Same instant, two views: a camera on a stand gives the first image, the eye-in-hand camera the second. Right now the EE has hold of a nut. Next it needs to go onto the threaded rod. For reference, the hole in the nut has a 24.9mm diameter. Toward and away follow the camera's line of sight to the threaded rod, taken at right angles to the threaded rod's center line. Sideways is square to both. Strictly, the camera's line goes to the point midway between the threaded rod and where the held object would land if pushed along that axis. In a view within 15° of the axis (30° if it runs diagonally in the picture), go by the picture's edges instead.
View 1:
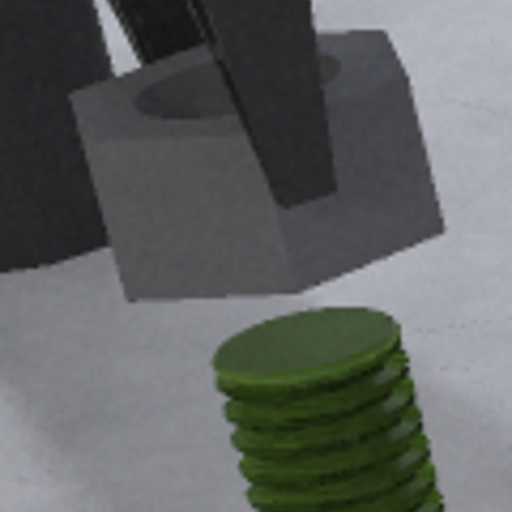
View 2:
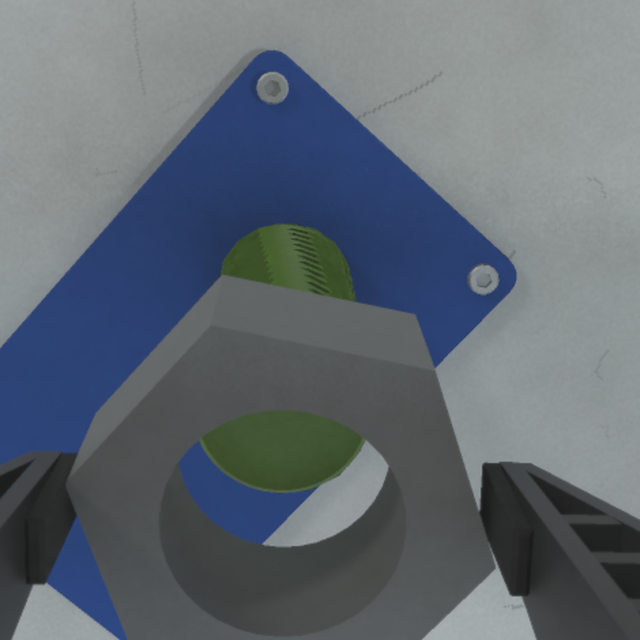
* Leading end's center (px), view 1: [278, 241]
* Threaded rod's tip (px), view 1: [304, 339]
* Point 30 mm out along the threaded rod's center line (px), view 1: [245, 110]
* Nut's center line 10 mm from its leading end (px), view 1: [258, 165]
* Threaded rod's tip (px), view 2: [282, 411]
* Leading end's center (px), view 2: [283, 449]
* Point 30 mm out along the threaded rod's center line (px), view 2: [279, 513]
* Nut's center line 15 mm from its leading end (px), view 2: [282, 503]
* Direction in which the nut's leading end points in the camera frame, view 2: [0.00, -0.27, 0.96]
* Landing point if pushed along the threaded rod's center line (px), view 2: [284, 411]
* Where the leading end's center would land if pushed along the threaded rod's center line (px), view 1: [303, 338]
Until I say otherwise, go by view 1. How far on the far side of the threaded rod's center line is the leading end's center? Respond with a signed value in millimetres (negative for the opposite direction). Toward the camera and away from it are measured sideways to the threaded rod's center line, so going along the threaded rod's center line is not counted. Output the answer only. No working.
0.3
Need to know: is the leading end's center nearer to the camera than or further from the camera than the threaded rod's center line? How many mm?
0.3 mm further
